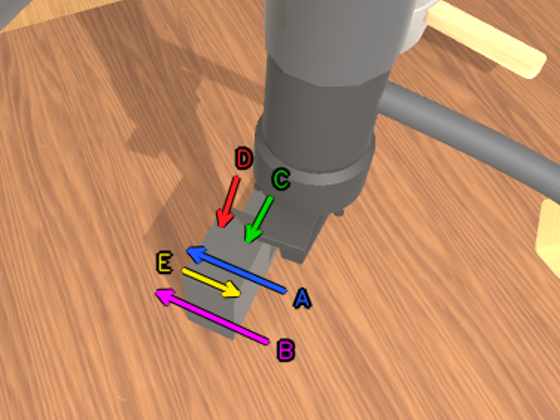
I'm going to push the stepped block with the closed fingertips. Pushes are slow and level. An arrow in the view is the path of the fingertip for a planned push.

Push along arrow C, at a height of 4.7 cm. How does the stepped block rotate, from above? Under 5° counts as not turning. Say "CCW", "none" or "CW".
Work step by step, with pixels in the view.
The push goes from (270, 198) to (248, 239).
In the view, it goes mostly down.
The center of mass is at (236, 261). Projected to the push's height, it's at (237, 249).
The push's line passes through the center of mass.
Pushing down, through the center of mass, slides it with almost no turn.
Answer: none
